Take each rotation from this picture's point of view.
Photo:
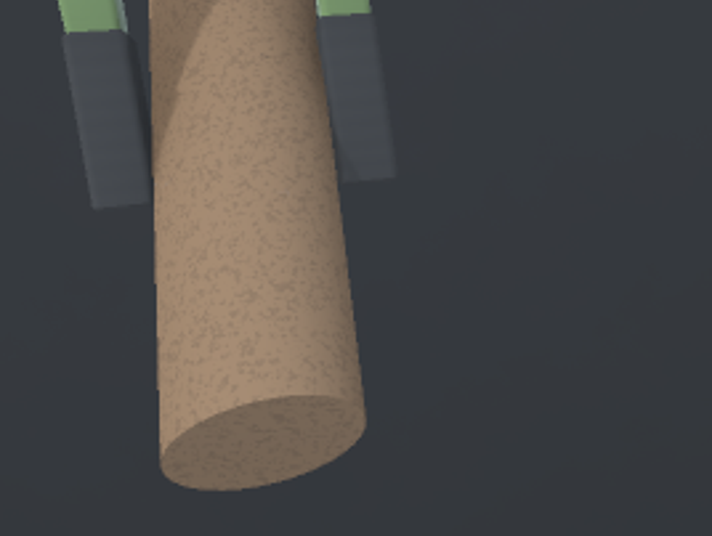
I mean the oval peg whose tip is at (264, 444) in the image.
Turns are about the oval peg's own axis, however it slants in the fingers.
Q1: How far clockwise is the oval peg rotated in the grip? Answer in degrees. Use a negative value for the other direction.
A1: -28
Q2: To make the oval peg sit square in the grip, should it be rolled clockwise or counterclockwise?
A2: clockwise
